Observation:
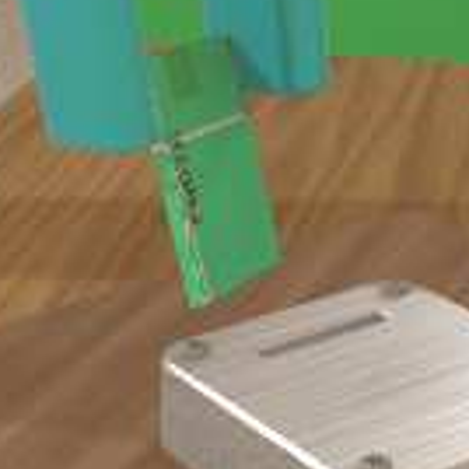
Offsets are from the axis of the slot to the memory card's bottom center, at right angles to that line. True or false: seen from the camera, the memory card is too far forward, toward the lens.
True
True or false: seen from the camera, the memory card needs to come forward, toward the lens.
False
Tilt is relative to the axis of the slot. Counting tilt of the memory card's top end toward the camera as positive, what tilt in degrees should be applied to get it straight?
13°
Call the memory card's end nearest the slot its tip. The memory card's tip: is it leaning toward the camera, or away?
toward
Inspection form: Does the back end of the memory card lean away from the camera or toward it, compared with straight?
The back end leans 13° away from the camera.
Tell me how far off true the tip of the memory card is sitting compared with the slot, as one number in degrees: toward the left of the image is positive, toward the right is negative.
-16°
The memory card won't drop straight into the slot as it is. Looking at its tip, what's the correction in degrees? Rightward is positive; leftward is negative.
-16°
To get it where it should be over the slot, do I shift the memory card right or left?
right
